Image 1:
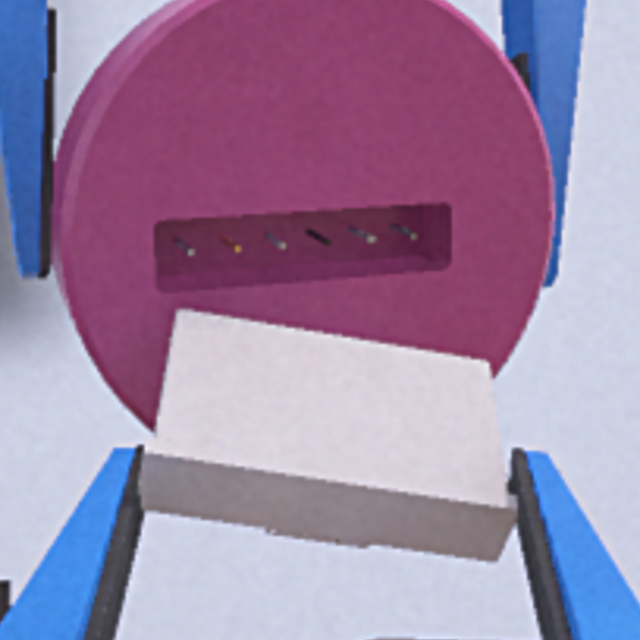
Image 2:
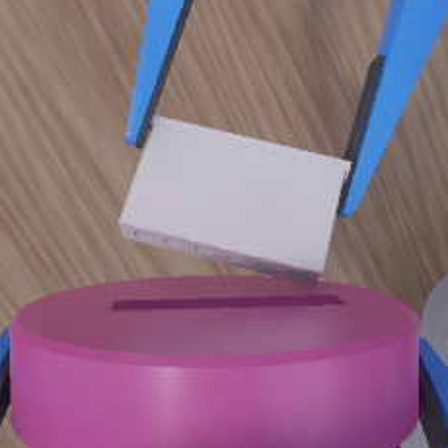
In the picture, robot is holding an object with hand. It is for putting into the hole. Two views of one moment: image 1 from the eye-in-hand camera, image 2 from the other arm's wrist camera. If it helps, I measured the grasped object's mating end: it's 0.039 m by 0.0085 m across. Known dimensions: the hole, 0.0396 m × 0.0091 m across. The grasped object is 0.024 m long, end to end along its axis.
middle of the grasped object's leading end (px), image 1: (329, 359)
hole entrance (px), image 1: (309, 246)
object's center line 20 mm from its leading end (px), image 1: (327, 483)
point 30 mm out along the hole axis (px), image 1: (401, 302)
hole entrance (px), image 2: (228, 302)
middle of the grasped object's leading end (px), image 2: (218, 255)
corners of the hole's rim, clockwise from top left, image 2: (112, 300), (334, 294), (348, 304), (109, 311)
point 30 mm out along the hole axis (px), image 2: (226, 126)
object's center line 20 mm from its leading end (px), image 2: (244, 164)
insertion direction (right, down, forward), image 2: [0.01, 1.00, 0.04]
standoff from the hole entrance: 6.5 mm
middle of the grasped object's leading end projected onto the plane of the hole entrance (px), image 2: (219, 289)
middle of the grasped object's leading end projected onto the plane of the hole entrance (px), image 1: (312, 345)
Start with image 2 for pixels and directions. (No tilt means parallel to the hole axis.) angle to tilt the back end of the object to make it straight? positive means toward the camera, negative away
+28°
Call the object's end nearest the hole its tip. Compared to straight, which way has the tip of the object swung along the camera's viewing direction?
Toward the camera
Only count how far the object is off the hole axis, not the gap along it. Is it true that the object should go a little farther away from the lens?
No
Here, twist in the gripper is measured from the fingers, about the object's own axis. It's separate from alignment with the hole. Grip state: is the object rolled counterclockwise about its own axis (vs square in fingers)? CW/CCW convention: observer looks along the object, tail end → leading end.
no
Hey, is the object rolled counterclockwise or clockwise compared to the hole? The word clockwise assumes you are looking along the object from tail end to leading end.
clockwise
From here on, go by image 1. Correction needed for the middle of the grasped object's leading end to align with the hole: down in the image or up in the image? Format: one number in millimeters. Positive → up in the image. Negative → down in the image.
+13.0
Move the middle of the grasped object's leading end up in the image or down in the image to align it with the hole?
up
